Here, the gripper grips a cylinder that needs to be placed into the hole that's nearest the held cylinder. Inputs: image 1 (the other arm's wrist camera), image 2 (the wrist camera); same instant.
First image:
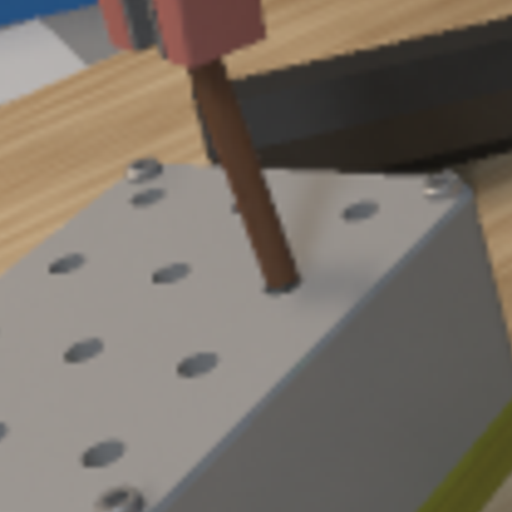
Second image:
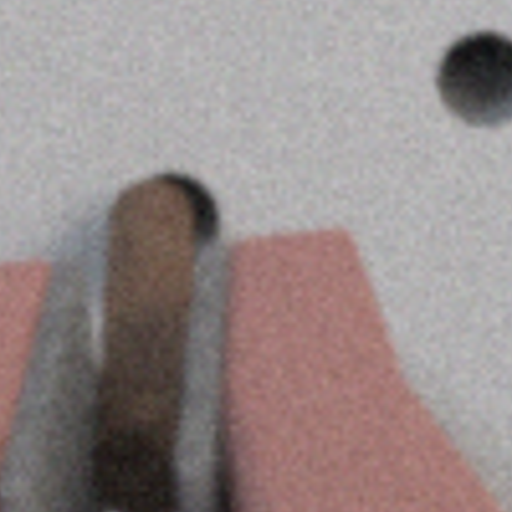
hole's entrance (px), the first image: x=283, y=283
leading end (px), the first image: x=282, y=279
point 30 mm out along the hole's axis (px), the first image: x=227, y=113
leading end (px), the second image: x=149, y=219
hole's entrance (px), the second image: x=171, y=220
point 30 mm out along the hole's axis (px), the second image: x=141, y=341
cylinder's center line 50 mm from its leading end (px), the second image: x=151, y=446
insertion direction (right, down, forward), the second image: [-0.05, -0.11, 0.99]
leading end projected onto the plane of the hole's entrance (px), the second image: x=151, y=214
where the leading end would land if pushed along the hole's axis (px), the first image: x=285, y=287

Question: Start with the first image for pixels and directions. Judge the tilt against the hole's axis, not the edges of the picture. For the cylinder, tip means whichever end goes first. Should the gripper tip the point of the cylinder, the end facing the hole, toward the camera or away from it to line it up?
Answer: Away from it

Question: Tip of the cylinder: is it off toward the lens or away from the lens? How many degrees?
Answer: Toward the lens, 3°

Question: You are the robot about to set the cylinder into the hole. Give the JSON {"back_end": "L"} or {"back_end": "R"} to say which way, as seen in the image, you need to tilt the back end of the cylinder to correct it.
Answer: {"back_end": "R"}

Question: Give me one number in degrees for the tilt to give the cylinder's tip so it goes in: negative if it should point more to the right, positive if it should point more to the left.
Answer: +2°

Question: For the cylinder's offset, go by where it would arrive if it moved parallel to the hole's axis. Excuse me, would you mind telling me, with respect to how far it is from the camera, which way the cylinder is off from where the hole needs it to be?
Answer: Too near the camera

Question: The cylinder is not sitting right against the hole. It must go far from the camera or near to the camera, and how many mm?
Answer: Far from the camera, by 1.4 mm.

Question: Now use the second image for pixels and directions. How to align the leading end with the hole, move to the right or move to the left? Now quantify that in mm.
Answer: right, 1.4 mm

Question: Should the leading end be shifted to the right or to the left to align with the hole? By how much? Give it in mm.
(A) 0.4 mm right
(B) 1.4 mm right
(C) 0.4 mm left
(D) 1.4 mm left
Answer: B

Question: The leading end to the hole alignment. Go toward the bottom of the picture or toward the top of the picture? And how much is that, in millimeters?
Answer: down, 0.5 mm
